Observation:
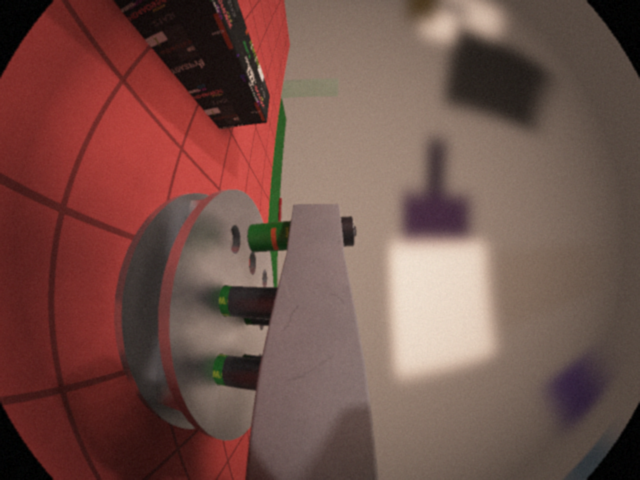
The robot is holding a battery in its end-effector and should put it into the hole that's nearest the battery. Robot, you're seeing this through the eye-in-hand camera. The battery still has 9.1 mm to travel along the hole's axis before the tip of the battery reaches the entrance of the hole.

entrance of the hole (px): [235, 239]
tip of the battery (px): [252, 238]
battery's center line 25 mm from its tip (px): [300, 234]
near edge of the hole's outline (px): [229, 239]
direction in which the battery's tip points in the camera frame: [-0.99, 0.07, 0.08]
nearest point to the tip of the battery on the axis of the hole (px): [251, 239]
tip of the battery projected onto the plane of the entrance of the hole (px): [235, 238]

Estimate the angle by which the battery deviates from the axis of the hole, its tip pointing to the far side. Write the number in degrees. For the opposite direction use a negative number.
4

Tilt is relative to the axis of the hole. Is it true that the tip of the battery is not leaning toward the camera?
Yes

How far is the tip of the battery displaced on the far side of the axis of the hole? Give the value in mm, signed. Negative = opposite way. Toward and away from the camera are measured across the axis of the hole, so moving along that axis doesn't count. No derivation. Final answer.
0.6
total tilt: 5°
